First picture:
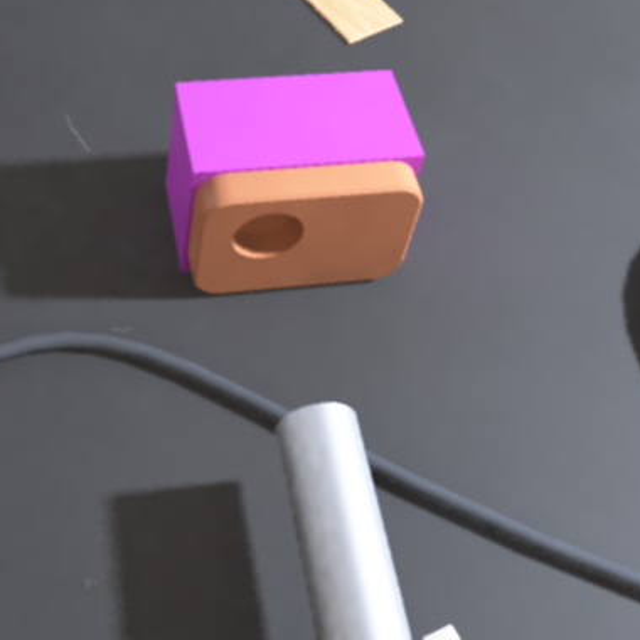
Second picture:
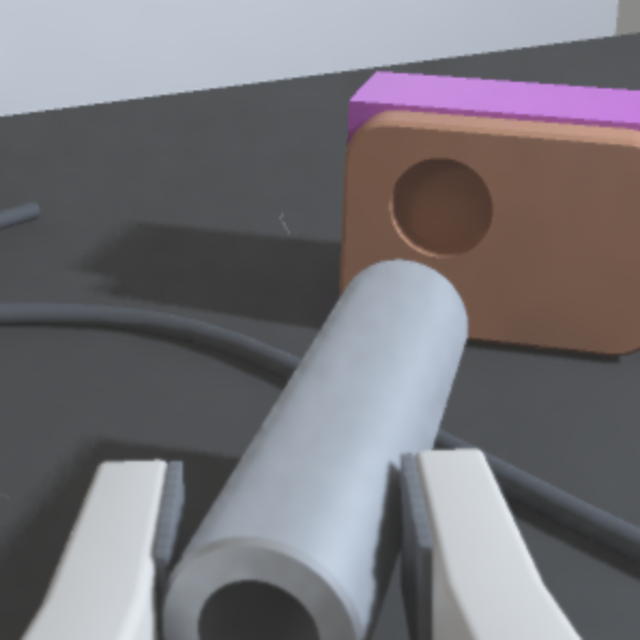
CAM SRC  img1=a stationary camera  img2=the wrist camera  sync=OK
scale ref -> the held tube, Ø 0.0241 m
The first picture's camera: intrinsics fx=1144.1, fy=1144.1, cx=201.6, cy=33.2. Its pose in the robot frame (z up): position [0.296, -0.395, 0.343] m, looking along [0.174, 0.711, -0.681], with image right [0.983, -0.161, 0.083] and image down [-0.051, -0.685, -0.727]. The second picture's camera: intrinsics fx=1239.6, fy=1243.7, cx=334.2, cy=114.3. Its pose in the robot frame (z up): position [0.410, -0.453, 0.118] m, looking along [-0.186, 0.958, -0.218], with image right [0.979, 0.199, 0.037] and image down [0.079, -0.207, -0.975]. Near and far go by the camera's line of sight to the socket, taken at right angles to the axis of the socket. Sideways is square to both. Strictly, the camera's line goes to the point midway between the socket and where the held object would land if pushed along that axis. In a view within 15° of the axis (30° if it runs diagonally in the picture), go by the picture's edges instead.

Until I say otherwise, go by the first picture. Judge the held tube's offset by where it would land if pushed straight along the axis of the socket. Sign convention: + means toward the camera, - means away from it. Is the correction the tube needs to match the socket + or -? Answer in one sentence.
The correction is +.

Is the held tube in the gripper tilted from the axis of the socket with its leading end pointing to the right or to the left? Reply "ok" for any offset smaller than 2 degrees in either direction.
ok

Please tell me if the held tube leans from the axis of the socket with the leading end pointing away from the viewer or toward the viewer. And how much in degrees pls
0.2 degrees toward
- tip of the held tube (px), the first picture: [315, 423]
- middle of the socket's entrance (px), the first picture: [268, 235]
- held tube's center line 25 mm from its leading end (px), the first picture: [334, 507]
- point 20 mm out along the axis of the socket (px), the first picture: [280, 286]
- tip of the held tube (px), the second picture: [402, 322]
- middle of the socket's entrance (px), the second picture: [441, 208]
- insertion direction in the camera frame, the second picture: [0.20, -0.21, 0.96]
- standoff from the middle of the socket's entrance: 66.8 mm
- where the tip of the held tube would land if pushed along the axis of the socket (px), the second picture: [443, 218]
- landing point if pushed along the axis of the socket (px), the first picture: [269, 240]
